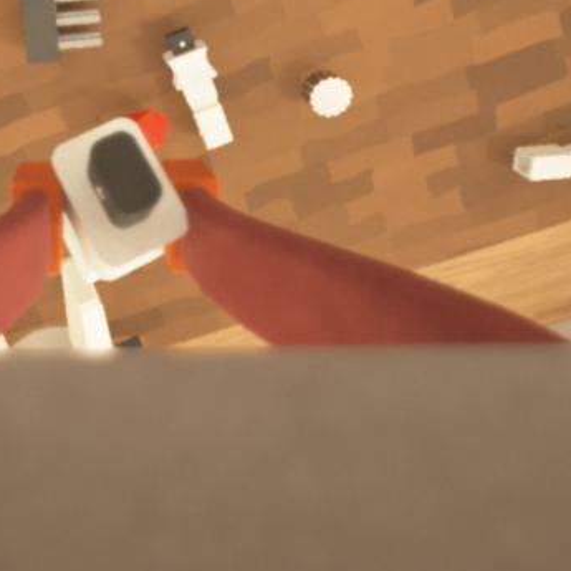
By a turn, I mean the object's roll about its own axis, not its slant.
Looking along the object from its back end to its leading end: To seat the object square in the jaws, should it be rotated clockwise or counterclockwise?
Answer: clockwise
